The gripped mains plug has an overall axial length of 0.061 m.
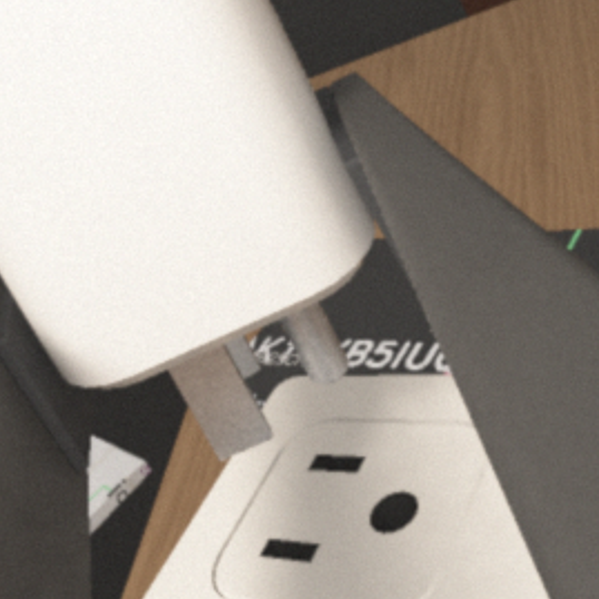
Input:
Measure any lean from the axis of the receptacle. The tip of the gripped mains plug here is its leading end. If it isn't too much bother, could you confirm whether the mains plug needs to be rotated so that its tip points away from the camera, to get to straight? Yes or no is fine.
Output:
No
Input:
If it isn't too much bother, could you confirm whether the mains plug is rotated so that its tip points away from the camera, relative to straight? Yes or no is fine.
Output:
Yes
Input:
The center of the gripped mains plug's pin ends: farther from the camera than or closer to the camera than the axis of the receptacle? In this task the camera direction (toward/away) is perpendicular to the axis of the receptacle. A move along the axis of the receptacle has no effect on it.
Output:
farther
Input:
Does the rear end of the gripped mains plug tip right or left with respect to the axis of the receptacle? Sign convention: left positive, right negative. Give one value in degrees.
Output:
-2
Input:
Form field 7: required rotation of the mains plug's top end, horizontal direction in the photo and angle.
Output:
Left, 2°
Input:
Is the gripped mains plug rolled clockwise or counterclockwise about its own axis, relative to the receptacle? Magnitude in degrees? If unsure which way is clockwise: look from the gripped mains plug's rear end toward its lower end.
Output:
counterclockwise, 37 degrees
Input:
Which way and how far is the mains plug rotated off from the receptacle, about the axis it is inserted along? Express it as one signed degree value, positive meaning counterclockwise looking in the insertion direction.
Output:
+37°
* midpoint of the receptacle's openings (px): (349, 508)
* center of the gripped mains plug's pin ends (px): (283, 393)
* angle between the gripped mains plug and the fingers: 89 degrees
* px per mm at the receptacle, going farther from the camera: 5.9
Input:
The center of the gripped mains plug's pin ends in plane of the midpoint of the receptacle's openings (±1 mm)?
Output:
no
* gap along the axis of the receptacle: 14.5 mm
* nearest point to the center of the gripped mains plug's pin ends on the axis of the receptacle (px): (289, 409)
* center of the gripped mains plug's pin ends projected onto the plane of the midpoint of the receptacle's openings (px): (342, 490)
